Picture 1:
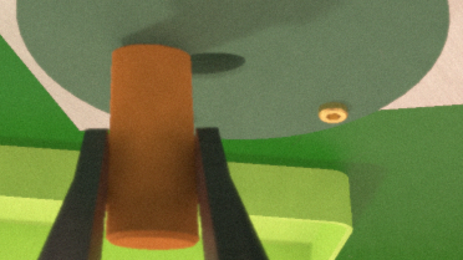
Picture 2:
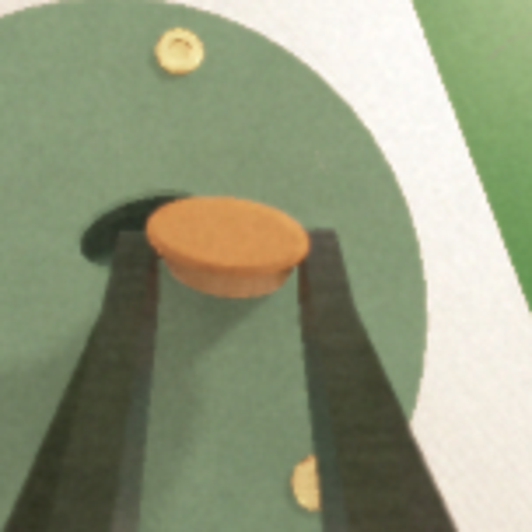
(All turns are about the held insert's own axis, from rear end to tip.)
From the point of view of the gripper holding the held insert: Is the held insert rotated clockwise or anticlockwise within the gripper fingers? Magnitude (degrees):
7° clockwise
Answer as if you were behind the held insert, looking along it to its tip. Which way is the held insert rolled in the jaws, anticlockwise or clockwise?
clockwise
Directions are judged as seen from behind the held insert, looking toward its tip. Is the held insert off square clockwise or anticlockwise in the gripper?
clockwise
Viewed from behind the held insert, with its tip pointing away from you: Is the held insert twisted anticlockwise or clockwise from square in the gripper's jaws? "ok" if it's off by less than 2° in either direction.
clockwise
